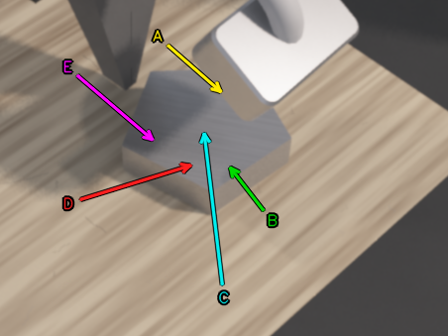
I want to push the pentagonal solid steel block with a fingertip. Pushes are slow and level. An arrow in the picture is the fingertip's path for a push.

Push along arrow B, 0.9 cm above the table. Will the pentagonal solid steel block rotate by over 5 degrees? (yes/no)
no

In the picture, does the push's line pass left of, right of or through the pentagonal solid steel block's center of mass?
Through it

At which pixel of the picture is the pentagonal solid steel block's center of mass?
(204, 133)

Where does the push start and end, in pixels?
From (263, 209) to (230, 168)
